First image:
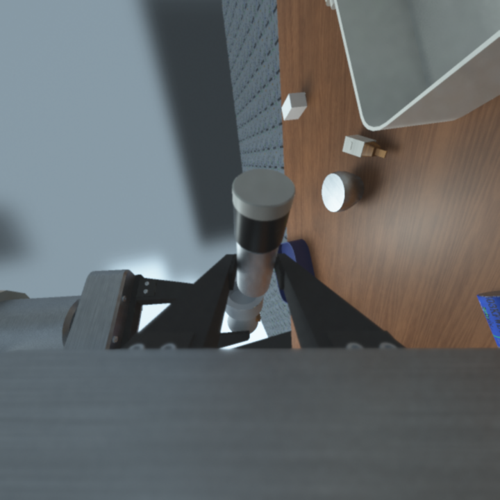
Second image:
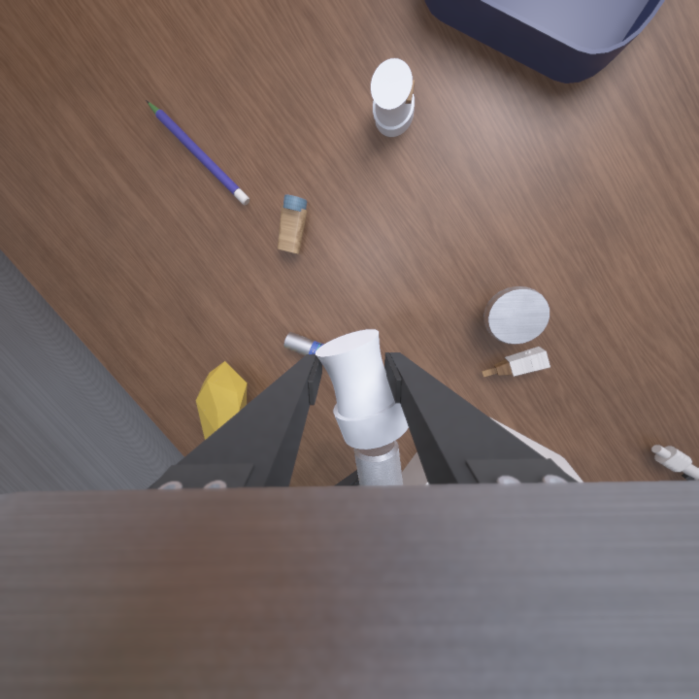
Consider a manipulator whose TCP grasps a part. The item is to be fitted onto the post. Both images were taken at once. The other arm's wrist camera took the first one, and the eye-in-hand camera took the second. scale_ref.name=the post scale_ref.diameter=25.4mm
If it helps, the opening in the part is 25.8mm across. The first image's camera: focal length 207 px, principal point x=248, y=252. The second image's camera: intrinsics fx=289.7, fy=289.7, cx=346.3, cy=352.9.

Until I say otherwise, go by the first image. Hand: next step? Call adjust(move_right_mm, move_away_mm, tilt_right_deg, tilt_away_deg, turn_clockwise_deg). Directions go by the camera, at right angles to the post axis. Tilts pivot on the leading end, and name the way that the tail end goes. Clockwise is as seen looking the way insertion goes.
adjust(8.0, -0.6, -1, 10, 0)
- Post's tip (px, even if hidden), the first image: x=253, y=283
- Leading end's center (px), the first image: x=243, y=291
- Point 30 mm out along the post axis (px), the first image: x=251, y=299
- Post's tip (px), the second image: x=375, y=444
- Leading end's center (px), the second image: x=376, y=426
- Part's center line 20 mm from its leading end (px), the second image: x=364, y=393
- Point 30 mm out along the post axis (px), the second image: x=368, y=396
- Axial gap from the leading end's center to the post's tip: 0.0162 m
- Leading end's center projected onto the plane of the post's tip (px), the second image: x=380, y=452
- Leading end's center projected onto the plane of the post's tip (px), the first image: x=243, y=282
